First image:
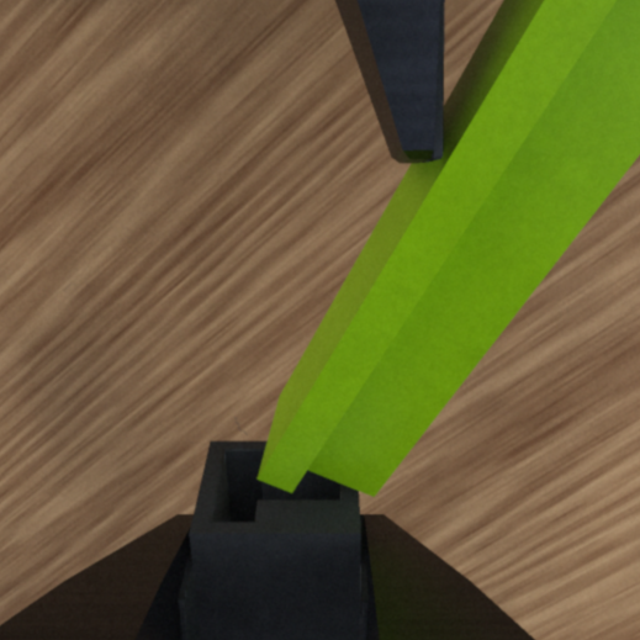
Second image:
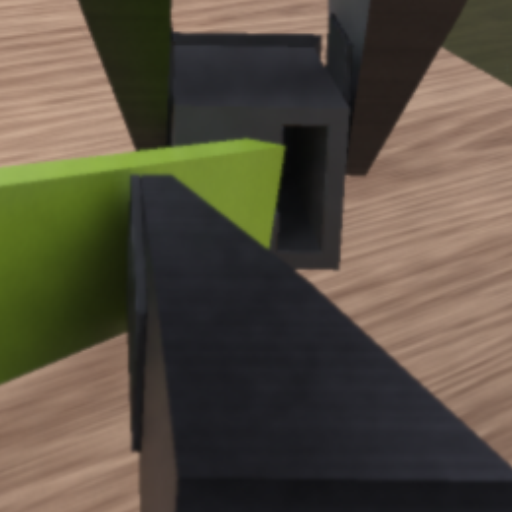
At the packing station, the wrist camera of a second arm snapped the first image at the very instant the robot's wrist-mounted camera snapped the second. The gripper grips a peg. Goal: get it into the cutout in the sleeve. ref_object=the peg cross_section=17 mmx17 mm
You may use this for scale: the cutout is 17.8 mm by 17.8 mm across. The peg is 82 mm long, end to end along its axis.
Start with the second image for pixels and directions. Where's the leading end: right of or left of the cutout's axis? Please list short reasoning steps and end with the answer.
Leading end at (215, 197), cutout at (258, 189)
Gap along the axis ≈ 3.9 mm
Pushed straight in, it lands at (213, 187)
Its miss has a component of 43.4 px left
Scale that way ≈ 7.45 px/mm
Offset = 43.4 / 7.45 = 5.8 mm
Answer: Left
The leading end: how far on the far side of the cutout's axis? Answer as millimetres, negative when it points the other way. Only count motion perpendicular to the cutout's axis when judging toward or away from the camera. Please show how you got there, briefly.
The second image: leading end at (215, 197), cutout at (258, 189)
The first image: leading end at (321, 461), cutout at (279, 483)
Let g be the gap along the axis, d the offset away from the second image's camera, and s the offset to the right in the second image
s ≈ -5.8 mm
In the second image it looks -0.5 mm out along the axis: 0.35 g + 0.93 d + 0.04 s = -0.5
In the first image it looks 2.9 mm out along the axis: 0.81 g + 0.57 d - 0.11 s = 2.9
Solving: g = 4.1 mm, d = -1.8 mm
Answer: -1.8
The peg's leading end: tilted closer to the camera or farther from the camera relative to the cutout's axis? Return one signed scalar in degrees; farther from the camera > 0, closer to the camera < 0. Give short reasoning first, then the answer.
Leading end at (215, 197)
50 mm back along its center line: (42, 235)
If it were straight, that would be at (251, 378)
The difference has a component of 160.1 px closer to the camera
At about 9.55 px/mm, that's 160.1 / 9.55 = 16.8 mm
Its tail end leans asin(16.8 / 50) = 20° that way, so its leading end points farther from the camera
Answer: 20
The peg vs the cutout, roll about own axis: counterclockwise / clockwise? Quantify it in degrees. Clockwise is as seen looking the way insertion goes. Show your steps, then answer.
Across its leading end, its midline runs from (206, 254) to (224, 140)
Matched to the cutout, that would run from (211, 255) to (219, 139)
So it's rolled about 5° clockwise
Answer: 5° clockwise
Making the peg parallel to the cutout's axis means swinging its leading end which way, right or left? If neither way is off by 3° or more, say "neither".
Left
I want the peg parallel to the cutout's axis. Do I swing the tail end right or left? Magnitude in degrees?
19° right
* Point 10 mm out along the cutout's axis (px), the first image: (277, 424)
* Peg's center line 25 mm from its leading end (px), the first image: (401, 340)
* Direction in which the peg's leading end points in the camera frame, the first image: [-0.41, 0.63, 0.66]
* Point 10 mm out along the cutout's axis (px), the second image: (266, 215)
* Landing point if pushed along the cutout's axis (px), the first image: (321, 483)
